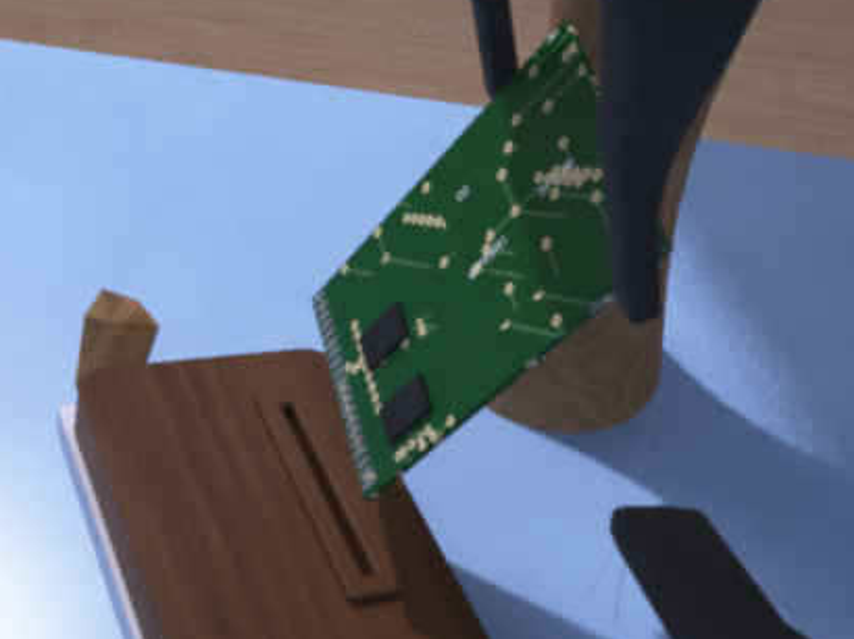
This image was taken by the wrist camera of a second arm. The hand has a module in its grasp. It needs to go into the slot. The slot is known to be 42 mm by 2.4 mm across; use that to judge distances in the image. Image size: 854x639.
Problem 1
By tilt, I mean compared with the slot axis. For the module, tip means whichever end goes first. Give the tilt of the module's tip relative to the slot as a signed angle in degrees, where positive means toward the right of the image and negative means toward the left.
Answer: -21°
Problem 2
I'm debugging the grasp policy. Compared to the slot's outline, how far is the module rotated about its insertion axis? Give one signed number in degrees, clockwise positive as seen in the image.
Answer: 4°
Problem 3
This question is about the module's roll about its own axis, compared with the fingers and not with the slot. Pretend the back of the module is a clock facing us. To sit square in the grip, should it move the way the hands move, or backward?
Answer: It should move the way the hands move, 4°.
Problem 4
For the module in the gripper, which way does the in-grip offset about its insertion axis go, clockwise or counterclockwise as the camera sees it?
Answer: counterclockwise
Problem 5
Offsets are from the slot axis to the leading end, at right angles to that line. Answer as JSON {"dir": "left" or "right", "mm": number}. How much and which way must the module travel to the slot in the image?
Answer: {"dir": "right", "mm": 2.8}
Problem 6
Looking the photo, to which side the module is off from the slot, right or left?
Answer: Left
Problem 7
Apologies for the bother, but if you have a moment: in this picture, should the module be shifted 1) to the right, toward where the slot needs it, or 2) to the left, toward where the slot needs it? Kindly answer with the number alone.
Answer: 1
